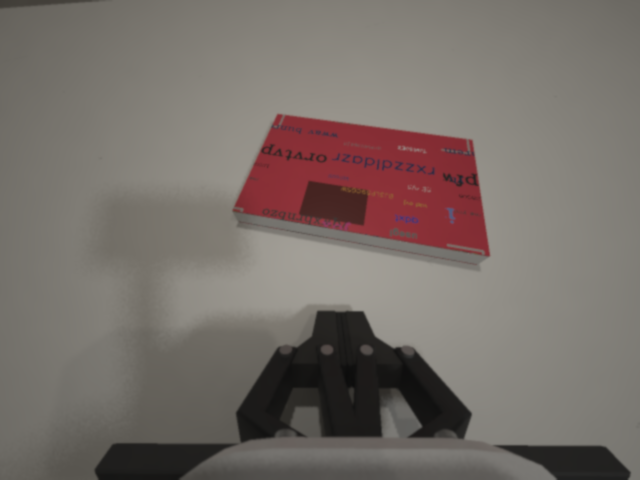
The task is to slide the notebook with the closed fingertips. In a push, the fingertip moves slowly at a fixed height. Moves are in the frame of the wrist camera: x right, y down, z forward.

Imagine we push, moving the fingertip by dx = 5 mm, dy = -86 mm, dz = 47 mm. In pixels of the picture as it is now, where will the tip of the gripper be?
(341, 171)

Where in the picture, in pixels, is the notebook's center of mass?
(362, 178)

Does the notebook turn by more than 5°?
Yes
